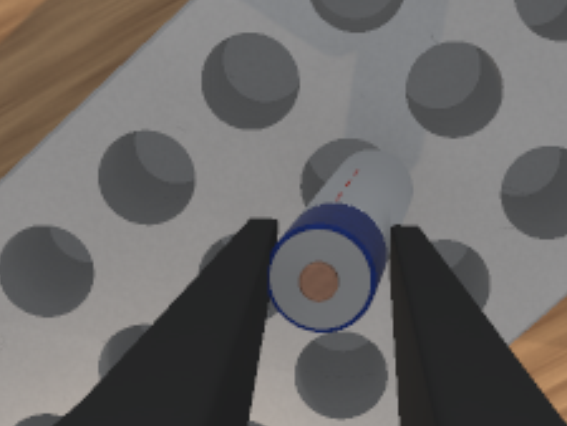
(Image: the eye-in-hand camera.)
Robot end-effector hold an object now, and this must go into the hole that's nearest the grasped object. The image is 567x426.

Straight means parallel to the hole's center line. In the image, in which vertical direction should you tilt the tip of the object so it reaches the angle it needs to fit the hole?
Up

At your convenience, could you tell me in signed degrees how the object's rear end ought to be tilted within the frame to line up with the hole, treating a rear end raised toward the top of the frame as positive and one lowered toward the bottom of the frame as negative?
-1.7°

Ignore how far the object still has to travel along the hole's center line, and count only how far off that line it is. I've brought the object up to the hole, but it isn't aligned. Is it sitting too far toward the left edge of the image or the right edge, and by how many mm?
The right edge, 3.3 mm

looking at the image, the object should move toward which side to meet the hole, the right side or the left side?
the left side

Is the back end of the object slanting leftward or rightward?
It slants leftward.

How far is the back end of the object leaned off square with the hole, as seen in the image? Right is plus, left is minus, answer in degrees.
-7.7°

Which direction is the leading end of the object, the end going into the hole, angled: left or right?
right
